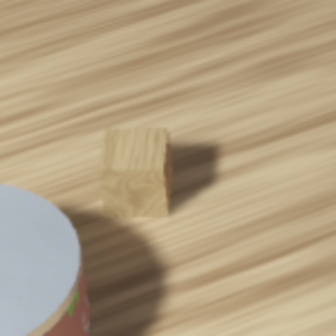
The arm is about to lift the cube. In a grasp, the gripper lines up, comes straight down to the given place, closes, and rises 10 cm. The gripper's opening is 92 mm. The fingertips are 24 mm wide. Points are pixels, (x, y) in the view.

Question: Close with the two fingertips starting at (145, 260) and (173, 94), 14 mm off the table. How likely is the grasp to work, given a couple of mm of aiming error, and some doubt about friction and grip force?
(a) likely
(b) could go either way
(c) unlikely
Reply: a
